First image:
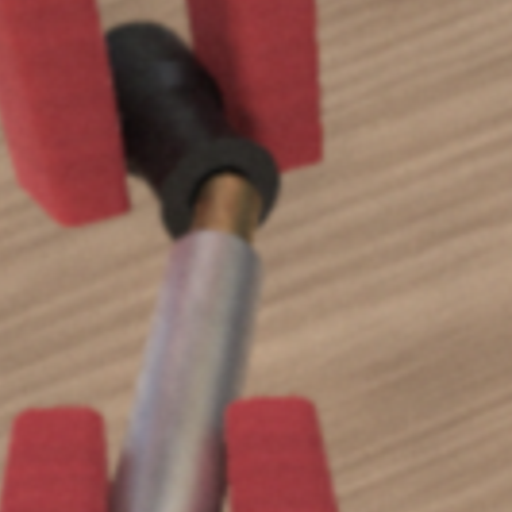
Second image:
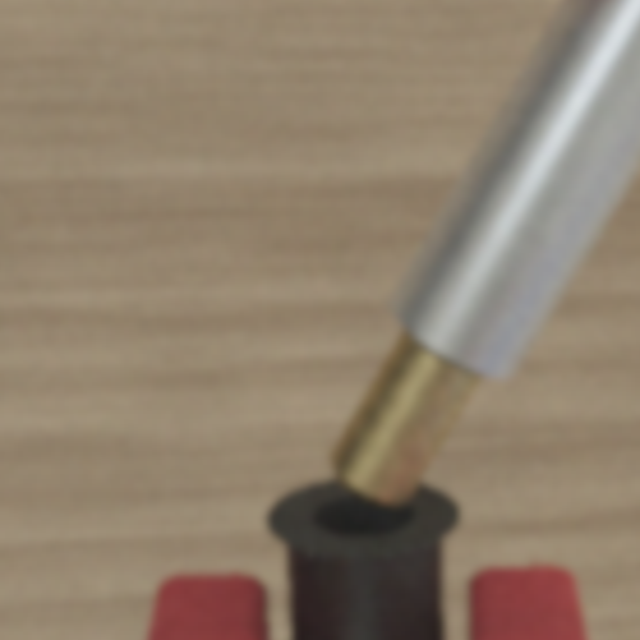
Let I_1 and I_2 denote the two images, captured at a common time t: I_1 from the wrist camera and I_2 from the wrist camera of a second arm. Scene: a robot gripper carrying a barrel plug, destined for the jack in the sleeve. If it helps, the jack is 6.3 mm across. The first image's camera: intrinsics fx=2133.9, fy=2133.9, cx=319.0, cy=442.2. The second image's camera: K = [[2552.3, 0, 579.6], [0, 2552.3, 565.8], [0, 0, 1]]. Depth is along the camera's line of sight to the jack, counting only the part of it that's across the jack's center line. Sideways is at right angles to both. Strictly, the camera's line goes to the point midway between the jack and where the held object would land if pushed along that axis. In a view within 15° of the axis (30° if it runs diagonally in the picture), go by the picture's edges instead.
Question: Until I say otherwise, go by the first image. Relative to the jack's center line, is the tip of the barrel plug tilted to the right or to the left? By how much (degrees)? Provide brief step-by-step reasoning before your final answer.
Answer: Tip at [230, 196]
30 mm back along its center line: [184, 419]
If it were straight, that would be at [379, 388]
The difference has a component of 173.1 px to the left
At about 12.62 px/mm, that's 173.1 / 12.62 = 13.7 mm
Its rear end leans asin(13.7 / 30) = 27° that way, so its tip points to the right
Final answer: right, 27 degrees
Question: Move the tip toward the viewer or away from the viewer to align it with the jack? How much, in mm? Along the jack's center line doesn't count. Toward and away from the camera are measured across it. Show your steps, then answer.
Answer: The first image: tip at [230, 196], jack at [220, 195]
The second image: tip at [362, 488], jack at [363, 516]
Let g be the gap along the axis, d the offset away from the first image's camera, and s the offset to the right in the first image
s ≈ 0.7 mm
In the first image it looks 0.6 mm out along the axis: 0.64 g + 0.77 d = 0.6
In the second image it looks 1.7 mm out along the axis: 0.91 g + 0.37 d - 0.19 s = 1.7
Solving: g = 2.6 mm, d = -1.4 mm
Final answer: away, 1.4 mm
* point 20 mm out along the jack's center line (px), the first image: [313, 316]
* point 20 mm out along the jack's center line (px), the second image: [352, 201]
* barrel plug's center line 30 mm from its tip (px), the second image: [618, 57]
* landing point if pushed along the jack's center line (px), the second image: [363, 526]
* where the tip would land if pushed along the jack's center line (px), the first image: [219, 181]
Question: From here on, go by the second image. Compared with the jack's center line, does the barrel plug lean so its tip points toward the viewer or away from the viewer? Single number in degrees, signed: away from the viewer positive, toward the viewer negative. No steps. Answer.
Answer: -1
